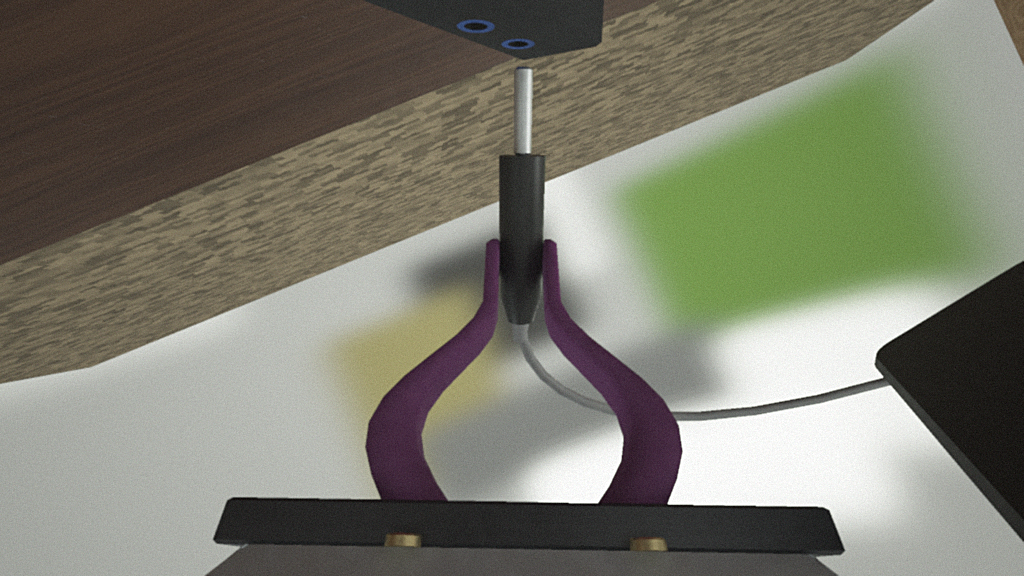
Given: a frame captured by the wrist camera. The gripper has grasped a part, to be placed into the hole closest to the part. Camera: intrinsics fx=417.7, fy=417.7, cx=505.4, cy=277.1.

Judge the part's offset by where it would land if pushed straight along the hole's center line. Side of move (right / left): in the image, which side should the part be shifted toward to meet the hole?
Left

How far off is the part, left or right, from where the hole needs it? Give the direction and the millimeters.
1.2 mm right

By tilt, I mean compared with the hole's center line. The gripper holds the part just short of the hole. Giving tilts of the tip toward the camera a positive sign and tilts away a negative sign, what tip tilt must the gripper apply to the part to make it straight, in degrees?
-5°

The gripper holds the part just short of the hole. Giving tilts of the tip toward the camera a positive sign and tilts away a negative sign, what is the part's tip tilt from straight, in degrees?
+5°

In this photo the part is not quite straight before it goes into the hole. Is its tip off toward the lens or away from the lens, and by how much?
Toward the lens, 5°
